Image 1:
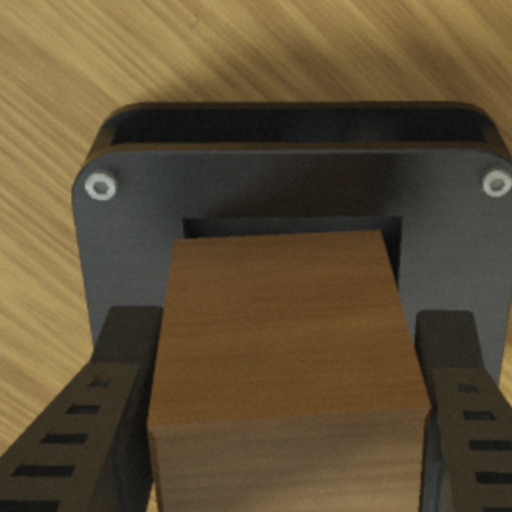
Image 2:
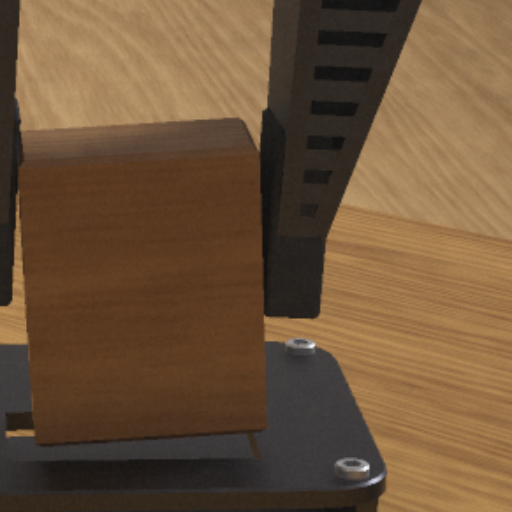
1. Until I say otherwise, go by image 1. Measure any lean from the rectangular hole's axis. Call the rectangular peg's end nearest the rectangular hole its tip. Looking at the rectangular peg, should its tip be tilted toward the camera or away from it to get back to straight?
toward
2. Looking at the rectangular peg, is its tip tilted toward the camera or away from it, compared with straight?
away
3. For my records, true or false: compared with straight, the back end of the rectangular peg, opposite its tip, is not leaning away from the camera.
True
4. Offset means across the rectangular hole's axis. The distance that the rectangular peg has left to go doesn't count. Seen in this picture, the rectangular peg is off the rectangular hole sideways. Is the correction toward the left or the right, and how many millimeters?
Toward the right, 2 mm
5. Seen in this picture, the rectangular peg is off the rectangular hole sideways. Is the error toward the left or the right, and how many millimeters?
Toward the left, 2 mm
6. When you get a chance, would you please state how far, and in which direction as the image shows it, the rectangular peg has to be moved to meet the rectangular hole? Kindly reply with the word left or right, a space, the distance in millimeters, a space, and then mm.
right 2 mm
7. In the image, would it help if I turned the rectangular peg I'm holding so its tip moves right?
Yes
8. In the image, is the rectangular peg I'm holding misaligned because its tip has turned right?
No
